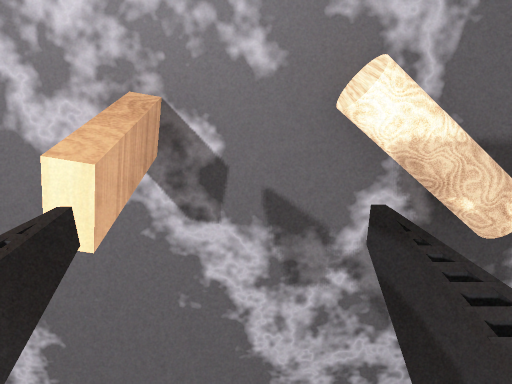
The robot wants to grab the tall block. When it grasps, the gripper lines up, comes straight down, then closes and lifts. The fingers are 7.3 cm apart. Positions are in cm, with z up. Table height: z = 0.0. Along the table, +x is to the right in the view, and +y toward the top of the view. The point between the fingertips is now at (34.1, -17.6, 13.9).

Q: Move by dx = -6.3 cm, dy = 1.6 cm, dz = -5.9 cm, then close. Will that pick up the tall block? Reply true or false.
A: false
